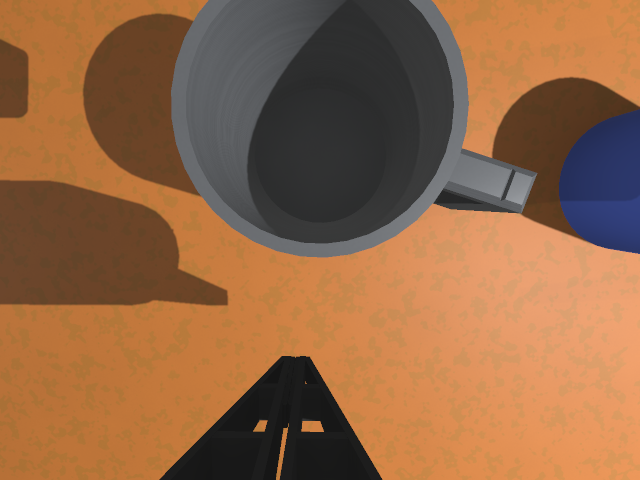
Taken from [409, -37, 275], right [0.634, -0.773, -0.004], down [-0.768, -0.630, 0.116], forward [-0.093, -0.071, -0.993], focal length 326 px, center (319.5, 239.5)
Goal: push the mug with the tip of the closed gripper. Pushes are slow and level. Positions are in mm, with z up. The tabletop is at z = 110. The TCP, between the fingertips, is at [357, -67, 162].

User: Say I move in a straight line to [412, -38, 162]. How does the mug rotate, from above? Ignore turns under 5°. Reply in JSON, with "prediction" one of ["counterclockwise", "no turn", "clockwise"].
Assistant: {"prediction": "no turn"}

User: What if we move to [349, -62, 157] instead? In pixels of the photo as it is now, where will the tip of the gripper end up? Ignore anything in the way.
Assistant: [272, 365]

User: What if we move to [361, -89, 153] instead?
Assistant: [345, 380]
